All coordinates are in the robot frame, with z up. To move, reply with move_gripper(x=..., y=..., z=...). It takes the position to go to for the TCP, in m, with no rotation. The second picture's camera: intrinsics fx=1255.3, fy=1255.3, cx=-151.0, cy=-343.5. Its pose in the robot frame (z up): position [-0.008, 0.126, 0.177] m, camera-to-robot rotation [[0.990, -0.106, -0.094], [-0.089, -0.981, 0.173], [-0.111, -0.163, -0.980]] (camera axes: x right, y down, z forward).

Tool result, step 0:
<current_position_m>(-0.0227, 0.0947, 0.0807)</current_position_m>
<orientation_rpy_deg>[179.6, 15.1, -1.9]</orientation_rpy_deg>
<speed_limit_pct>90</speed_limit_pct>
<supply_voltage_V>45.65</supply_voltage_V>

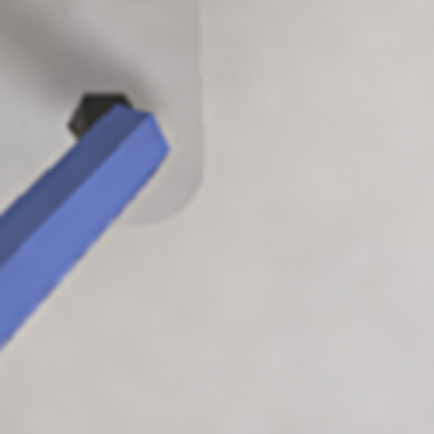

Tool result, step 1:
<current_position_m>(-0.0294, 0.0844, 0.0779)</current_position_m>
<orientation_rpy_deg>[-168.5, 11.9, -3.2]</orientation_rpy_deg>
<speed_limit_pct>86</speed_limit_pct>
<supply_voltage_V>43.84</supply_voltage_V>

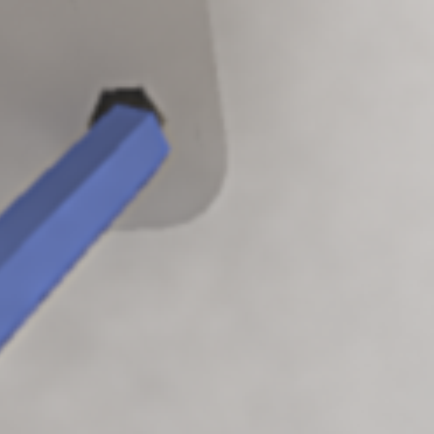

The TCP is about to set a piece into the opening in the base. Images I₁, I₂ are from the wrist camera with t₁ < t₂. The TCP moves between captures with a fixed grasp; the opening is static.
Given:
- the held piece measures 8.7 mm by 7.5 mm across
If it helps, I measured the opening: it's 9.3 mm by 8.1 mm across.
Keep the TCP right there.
move_gripper(x=-0.0294, y=0.0844, z=0.0779)
